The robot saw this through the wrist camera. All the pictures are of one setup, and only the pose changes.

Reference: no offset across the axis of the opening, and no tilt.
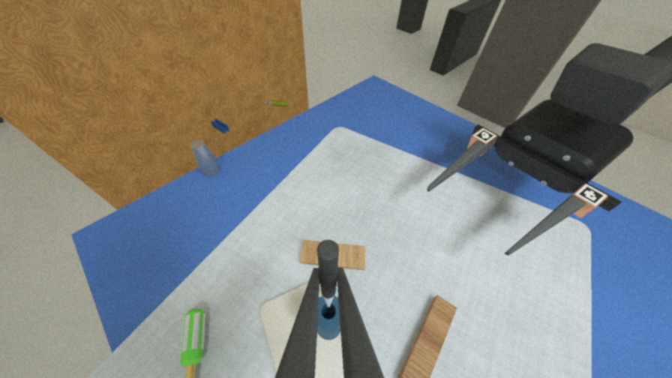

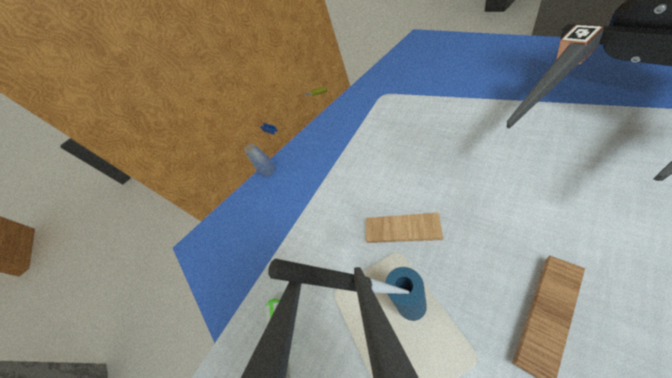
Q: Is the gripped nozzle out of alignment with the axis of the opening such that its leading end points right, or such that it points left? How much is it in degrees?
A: Right, 35 deg
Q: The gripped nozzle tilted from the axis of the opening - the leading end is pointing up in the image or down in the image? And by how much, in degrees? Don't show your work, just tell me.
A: Up, 2 deg
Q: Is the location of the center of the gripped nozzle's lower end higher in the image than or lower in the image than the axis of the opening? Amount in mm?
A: Lower, 4.4 mm
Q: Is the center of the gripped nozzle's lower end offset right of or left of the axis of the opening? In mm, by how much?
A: Right, 1.6 mm

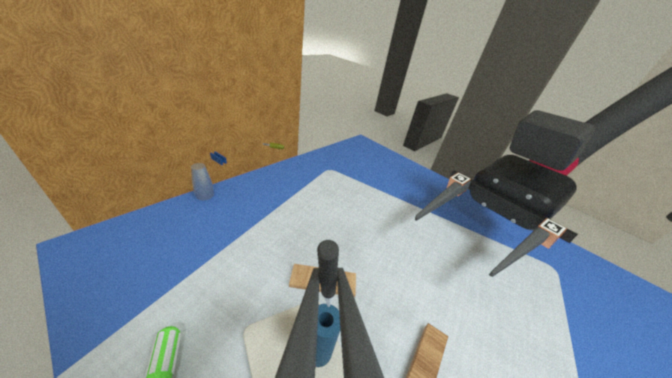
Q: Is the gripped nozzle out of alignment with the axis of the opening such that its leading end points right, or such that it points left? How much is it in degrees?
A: Right, 3 deg
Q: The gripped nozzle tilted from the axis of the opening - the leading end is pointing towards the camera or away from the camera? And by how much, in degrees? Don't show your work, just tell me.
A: Away, 16 deg
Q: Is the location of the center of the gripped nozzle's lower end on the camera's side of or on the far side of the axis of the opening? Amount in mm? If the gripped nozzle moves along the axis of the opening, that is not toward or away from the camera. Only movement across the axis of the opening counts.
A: Far side, 2.3 mm

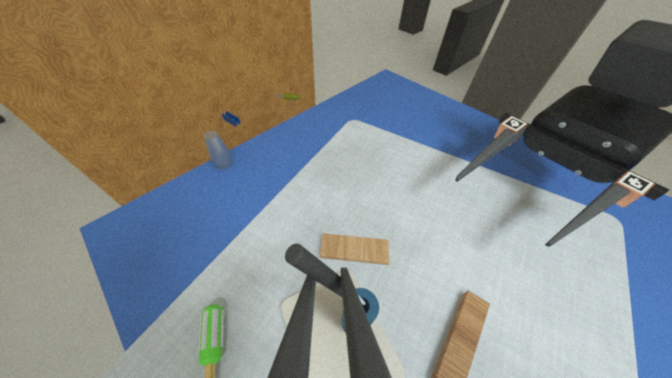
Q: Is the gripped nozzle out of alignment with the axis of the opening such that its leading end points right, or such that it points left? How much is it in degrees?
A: Right, 25 deg
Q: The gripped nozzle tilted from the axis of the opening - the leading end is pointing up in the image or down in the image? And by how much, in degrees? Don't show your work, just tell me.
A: Up, 1 deg
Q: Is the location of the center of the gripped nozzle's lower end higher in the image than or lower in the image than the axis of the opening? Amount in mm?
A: 0.0 mm
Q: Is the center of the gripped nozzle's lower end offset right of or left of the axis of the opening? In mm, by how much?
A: Right, 1.0 mm

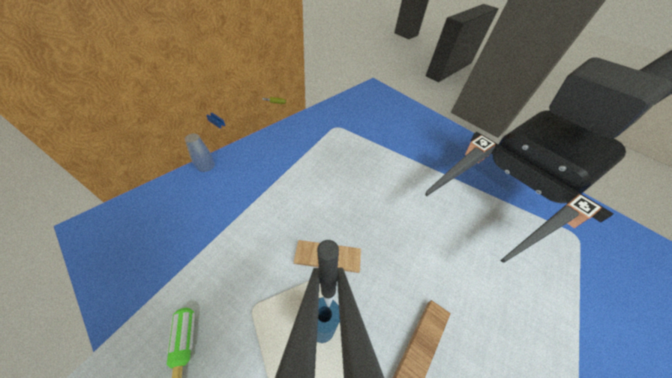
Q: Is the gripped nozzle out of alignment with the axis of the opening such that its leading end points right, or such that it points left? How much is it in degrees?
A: Right, 3 deg
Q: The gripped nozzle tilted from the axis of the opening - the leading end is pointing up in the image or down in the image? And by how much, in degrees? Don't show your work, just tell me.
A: 0 deg
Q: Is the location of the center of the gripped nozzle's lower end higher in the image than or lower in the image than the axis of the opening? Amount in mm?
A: Higher, 2.5 mm
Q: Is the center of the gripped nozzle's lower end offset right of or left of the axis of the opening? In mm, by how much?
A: Right, 2.2 mm
